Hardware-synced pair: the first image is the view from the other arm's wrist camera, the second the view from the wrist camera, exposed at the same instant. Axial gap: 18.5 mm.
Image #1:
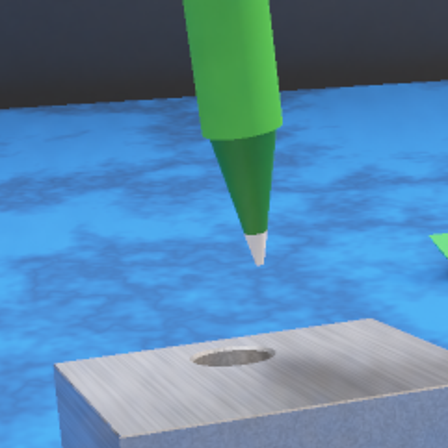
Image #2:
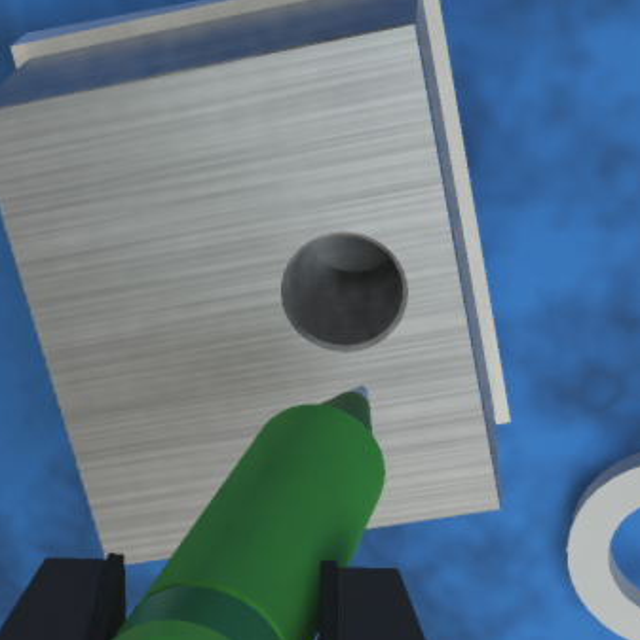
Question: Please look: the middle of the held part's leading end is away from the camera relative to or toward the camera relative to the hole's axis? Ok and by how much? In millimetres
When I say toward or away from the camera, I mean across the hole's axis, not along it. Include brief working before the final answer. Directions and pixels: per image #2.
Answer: Image #2: leading end at (362, 391), hole at (344, 293)
Image #1: leading end at (259, 264), hole at (232, 355)
Let g be the gap along the axis, d the offset away from image #2's camera, and s the offset to the right in image #2
s ≈ 4.2 mm
In image #2 it looks 12.9 mm out along the axis: 0.35 g + 0.94 d - 0.02 s = 12.9
In image #1 it looks 18.9 mm out along the axis: 0.97 g + 0.23 s = 18.9
Solving: g = 18.5 mm, d = 6.9 mm
Answer: Away, 6.9 mm

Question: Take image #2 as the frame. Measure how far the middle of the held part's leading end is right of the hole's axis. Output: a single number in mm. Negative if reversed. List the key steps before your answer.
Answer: Leading end at (362, 391), hole at (344, 293)
Gap along the axis ≈ 18.5 mm
Pushed straight in, it lands at (367, 341)
Its miss has a component of 28.7 px right
Scale that way ≈ 6.86 px/mm
Offset = 28.7 / 6.86 = 4.2 mm
Answer: 4.2
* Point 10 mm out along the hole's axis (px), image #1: (229, 309)
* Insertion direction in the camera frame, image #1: [0.09, 0.95, 0.29]
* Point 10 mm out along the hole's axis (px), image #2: (340, 317)
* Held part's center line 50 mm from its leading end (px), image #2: (276, 540)
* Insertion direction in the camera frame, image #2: [0.09, -0.45, 0.89]
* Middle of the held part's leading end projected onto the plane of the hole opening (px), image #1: (265, 348)

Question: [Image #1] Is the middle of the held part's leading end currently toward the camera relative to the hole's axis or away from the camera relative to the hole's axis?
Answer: Away

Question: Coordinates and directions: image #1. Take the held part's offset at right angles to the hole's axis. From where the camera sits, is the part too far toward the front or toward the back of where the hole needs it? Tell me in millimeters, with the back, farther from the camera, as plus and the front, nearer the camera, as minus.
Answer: +4.2 mm
